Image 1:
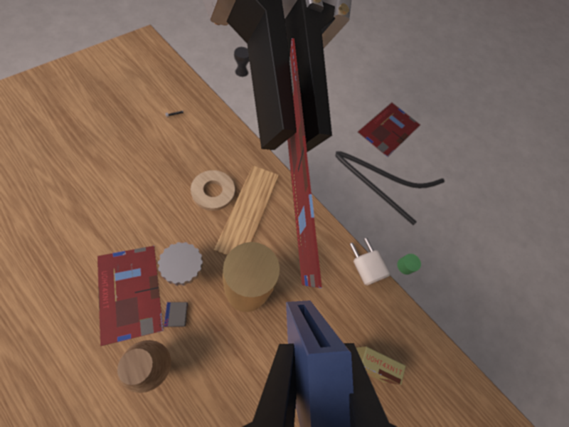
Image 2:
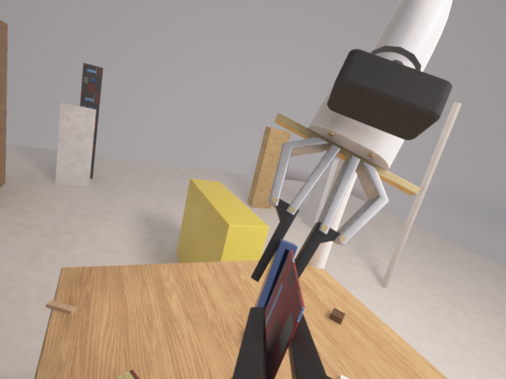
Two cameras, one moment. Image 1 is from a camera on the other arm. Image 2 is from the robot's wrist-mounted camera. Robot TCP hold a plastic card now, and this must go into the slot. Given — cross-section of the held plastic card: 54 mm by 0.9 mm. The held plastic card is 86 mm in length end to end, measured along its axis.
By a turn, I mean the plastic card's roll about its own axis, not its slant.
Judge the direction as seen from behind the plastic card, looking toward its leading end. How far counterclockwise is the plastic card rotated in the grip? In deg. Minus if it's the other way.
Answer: -26

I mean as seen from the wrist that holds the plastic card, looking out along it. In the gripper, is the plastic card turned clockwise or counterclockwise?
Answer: clockwise

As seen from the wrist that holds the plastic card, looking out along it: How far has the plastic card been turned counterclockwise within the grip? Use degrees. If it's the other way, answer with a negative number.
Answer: -26

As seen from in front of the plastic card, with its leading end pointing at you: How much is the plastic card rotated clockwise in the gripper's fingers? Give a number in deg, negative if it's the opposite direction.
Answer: -26
